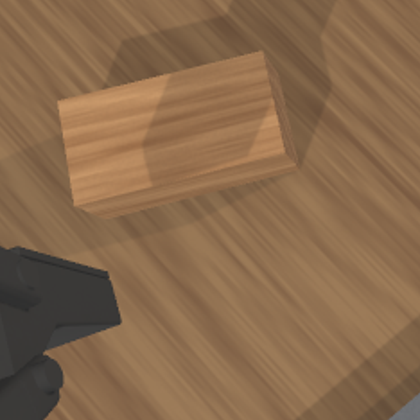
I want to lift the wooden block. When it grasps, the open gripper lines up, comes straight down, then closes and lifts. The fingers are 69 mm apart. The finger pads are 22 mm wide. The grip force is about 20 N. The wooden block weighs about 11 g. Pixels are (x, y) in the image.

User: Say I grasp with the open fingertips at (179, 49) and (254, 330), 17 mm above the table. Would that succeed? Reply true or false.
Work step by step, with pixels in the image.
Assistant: Way in: clear.
Between the pads: nothing. They close 2 mm short of it.
Answer: false
